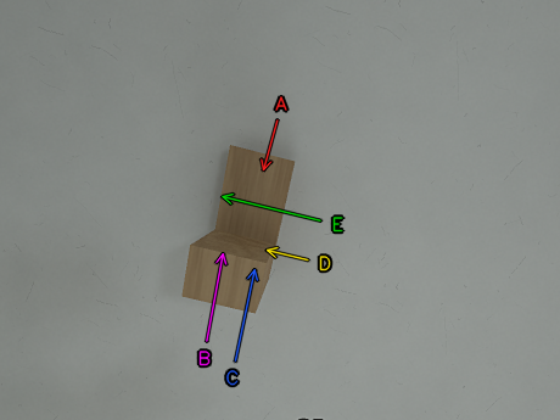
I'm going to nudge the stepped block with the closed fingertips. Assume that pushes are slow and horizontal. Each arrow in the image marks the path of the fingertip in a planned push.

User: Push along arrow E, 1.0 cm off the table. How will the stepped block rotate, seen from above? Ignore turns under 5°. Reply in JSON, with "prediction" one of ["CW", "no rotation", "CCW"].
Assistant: {"prediction": "CCW"}
